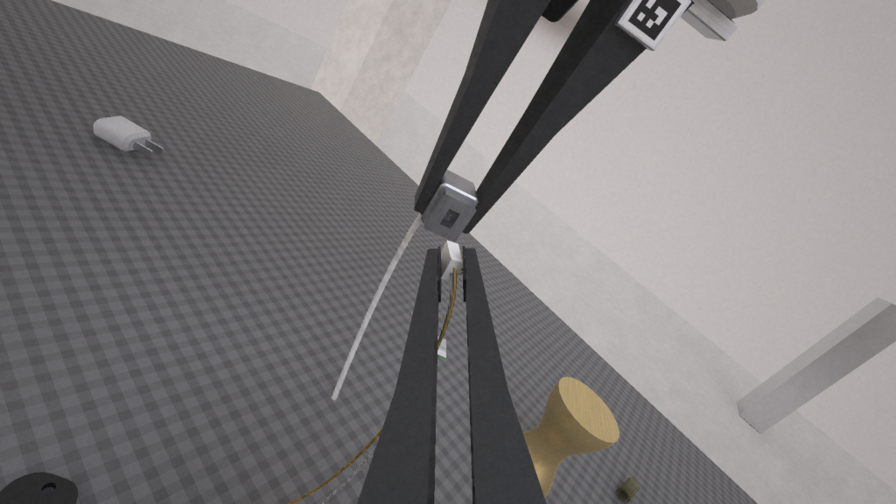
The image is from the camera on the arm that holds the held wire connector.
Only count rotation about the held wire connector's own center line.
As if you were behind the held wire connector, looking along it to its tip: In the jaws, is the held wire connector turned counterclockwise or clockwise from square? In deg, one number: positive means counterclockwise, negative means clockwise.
-27
